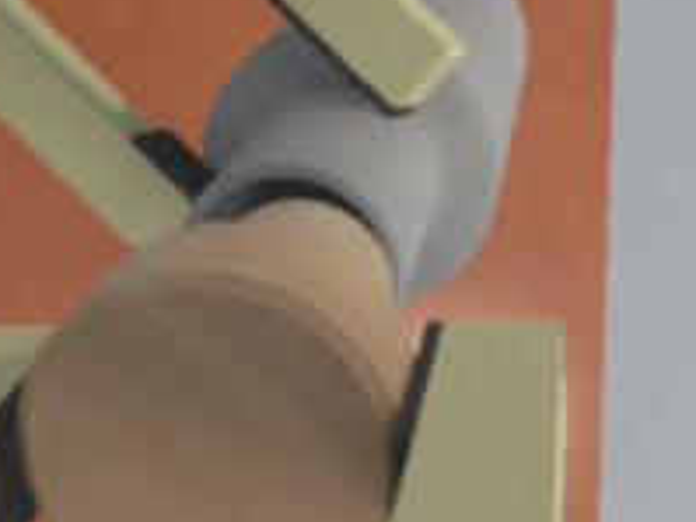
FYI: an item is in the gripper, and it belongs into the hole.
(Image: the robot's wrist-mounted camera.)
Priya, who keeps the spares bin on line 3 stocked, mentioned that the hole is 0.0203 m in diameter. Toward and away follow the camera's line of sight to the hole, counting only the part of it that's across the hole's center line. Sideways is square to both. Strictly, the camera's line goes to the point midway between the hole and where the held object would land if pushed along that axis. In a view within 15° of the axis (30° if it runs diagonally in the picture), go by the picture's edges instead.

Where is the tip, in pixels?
(303, 287)
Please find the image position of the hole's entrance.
(289, 272)
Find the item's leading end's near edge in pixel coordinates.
(345, 213)
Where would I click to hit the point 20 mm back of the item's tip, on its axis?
(256, 370)
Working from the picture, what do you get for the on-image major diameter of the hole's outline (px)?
201 px
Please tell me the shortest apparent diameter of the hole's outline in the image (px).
183 px
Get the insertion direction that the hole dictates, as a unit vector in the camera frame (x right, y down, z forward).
[0.01, -0.35, 0.94]
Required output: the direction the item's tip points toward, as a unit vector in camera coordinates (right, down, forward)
[0.01, -0.35, 0.94]
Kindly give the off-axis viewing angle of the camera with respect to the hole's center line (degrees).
22°
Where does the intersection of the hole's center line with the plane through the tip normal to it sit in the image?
(265, 312)
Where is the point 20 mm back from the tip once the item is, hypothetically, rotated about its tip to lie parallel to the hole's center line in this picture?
(256, 370)
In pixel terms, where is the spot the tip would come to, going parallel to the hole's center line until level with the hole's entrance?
(324, 248)
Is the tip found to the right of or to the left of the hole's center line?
Right
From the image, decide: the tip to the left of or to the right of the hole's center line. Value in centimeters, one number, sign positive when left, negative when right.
-0.18
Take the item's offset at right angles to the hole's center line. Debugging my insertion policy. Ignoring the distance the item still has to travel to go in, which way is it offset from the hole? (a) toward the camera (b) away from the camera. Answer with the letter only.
a
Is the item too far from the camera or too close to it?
Too close to the camera, by 4.2 mm.
